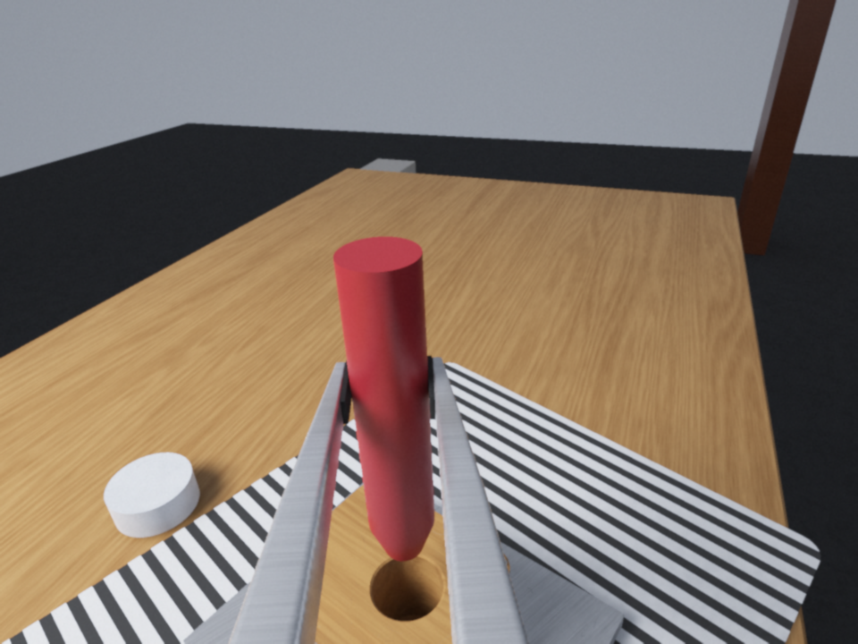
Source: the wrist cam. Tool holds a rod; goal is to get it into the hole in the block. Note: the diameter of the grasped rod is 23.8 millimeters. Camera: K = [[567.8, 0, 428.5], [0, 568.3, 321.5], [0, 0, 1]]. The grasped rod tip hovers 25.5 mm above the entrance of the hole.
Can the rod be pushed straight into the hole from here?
Yes. It's lined up and straight, so push it straight in.

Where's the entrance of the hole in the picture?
(407, 585)

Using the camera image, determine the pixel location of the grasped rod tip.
(404, 544)

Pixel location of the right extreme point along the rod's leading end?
(423, 542)

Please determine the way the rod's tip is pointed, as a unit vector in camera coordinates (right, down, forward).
[0.04, 0.86, 0.51]

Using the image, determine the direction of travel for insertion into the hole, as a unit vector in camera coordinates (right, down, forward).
[0.04, 0.86, 0.51]

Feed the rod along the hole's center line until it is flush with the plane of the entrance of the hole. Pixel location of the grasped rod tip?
(408, 587)

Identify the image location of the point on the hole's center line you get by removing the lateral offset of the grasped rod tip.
(403, 542)
